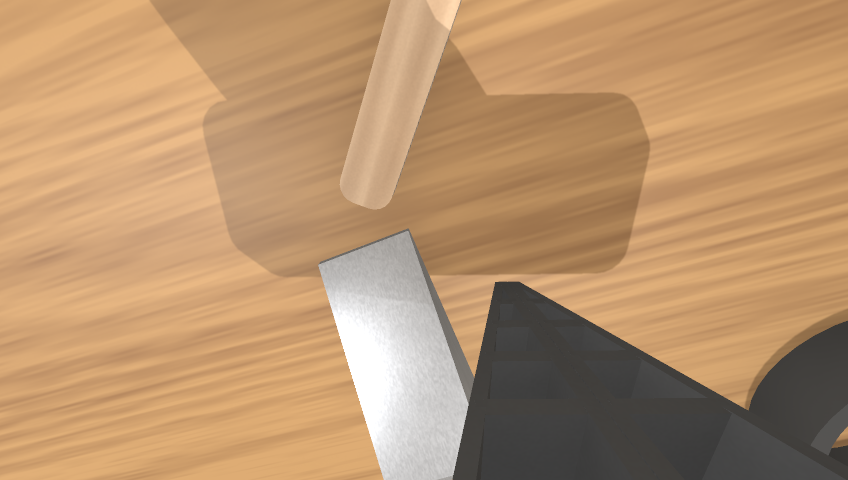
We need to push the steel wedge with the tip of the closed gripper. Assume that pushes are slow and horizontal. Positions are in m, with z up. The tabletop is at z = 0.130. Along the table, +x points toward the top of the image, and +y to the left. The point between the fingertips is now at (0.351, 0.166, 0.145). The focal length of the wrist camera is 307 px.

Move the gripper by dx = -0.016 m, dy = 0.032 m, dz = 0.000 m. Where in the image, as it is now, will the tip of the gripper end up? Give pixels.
(418, 327)

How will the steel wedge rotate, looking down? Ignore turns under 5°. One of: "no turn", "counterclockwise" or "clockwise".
counterclockwise
